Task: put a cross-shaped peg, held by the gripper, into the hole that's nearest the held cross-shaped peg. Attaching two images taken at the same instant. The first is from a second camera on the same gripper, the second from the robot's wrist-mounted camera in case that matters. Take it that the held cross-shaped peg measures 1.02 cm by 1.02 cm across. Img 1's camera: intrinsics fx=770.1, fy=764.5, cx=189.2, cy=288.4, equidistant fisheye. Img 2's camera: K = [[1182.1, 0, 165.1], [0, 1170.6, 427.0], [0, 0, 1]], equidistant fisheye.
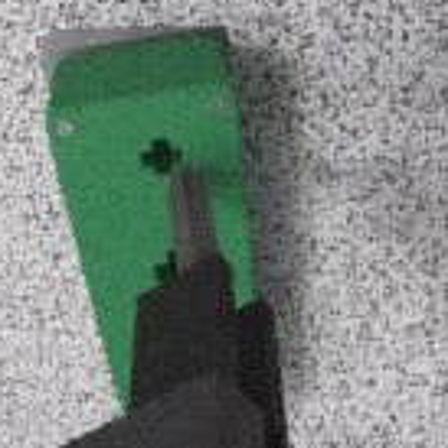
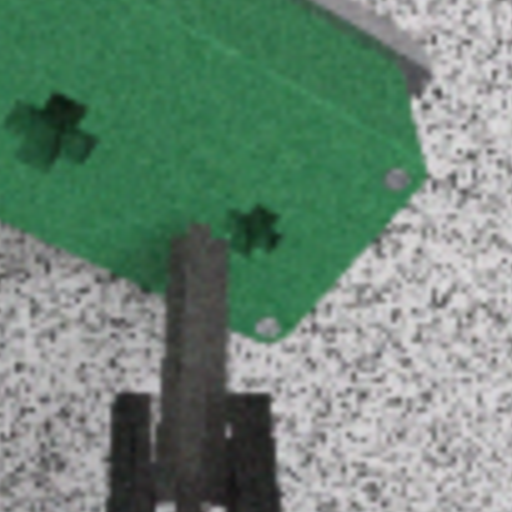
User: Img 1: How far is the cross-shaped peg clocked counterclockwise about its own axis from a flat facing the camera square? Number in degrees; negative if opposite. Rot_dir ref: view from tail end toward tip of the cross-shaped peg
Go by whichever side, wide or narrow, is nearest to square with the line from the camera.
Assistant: 30

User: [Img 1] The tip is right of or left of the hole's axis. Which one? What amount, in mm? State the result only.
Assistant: 5.3 mm right

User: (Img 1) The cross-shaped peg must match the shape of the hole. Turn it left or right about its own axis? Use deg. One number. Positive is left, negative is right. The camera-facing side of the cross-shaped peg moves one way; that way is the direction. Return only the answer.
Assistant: -30

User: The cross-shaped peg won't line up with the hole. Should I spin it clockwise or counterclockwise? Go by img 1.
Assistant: Spin it 30° clockwise.

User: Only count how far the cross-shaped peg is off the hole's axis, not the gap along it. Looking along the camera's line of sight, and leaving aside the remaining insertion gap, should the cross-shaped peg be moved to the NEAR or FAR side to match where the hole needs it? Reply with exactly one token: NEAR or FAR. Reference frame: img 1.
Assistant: NEAR
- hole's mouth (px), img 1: [162, 158]
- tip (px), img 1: [185, 183]
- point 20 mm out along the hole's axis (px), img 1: [167, 198]
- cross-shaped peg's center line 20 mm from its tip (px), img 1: [192, 225]
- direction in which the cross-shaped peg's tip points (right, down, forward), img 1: [-0.09, -0.64, 0.76]
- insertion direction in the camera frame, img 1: [-0.09, -0.64, 0.76]
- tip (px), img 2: [199, 244]
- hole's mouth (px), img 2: [250, 233]
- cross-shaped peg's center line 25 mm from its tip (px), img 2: [196, 336]
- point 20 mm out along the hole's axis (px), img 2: [251, 303]
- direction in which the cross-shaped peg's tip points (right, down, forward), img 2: [0.05, -0.71, 0.70]
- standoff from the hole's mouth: 2.9 mm
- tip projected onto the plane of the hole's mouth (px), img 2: [200, 235]
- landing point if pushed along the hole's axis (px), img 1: [184, 177]

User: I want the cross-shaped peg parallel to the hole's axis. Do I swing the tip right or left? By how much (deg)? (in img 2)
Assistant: 0 deg

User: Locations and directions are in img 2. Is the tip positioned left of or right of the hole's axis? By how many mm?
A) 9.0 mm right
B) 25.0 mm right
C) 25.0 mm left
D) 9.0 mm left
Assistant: D

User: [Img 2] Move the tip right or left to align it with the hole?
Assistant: right
